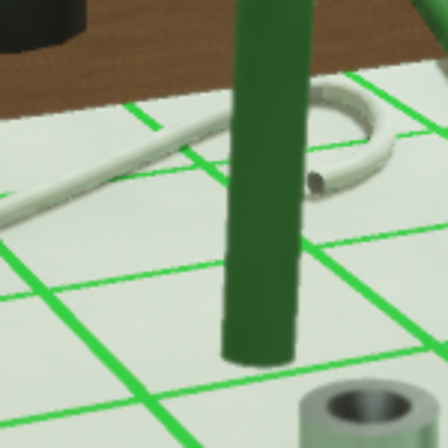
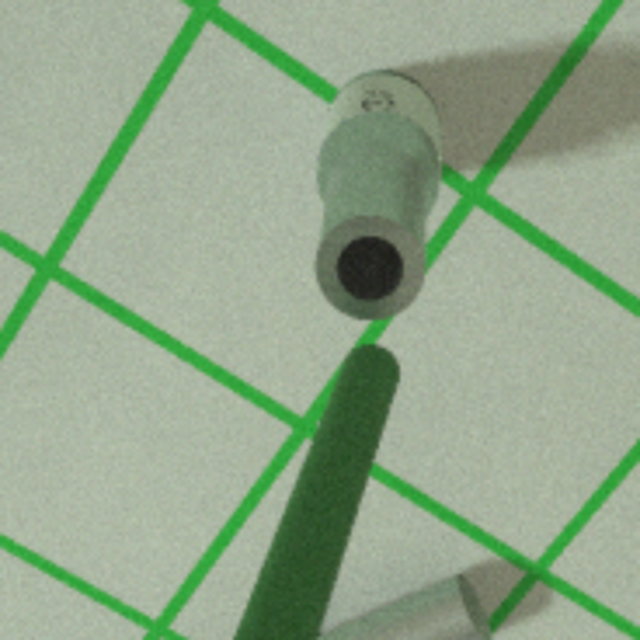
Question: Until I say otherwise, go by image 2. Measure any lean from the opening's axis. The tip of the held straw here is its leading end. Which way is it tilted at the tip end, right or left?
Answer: right
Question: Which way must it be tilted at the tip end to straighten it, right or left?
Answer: left
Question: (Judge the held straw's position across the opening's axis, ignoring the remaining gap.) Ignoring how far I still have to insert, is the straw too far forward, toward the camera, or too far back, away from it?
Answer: It's too far back.
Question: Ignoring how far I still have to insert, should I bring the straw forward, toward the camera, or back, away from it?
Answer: I should bring it forward.
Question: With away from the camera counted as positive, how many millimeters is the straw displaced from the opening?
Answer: 13.1 mm
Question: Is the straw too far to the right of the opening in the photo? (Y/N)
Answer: Y
